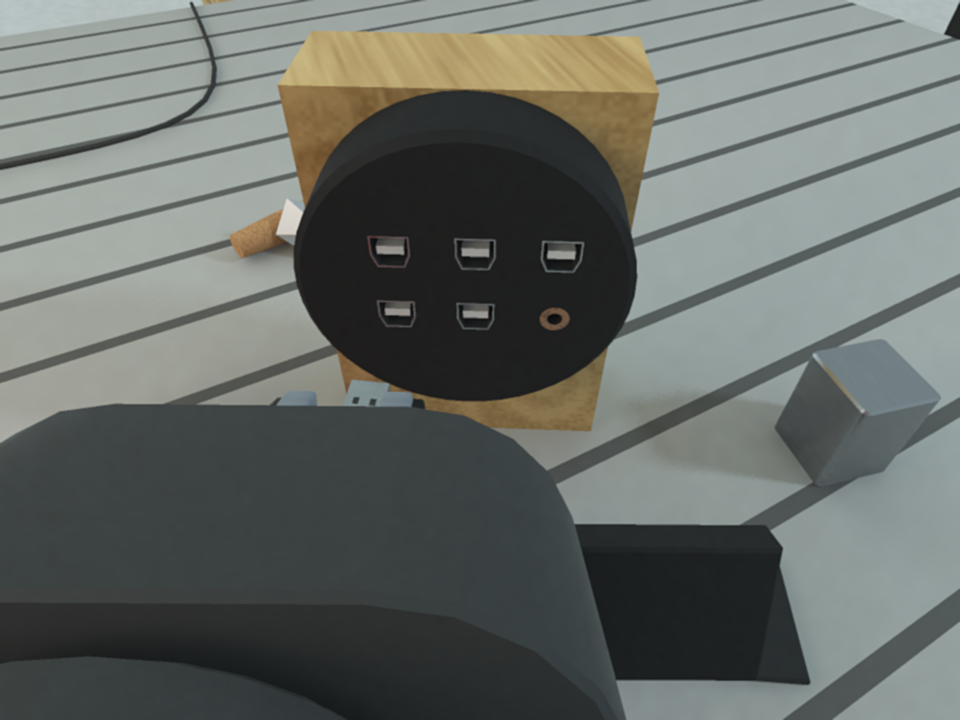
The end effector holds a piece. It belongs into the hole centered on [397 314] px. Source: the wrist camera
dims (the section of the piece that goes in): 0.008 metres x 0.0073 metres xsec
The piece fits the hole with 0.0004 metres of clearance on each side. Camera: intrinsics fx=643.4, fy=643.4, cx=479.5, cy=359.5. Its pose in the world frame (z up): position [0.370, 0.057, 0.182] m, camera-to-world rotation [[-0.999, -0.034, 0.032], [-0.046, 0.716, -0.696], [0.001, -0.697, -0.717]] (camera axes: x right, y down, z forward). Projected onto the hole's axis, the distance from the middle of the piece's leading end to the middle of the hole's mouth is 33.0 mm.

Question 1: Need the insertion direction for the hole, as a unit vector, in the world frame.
[0.00, -1.00, 0.00]
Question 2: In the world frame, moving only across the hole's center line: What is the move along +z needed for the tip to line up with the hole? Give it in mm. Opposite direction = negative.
-7.1
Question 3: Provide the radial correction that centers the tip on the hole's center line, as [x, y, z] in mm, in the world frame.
[-0.1, 0.0, -7.1]
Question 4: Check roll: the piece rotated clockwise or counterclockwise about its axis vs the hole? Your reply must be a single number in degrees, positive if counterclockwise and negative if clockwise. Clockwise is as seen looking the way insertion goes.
-1
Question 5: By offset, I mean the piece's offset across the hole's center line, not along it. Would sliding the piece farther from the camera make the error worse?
No
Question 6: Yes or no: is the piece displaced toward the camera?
Yes
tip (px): (372, 392)
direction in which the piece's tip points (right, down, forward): [0.12, -0.71, 0.70]
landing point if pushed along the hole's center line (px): (394, 292)
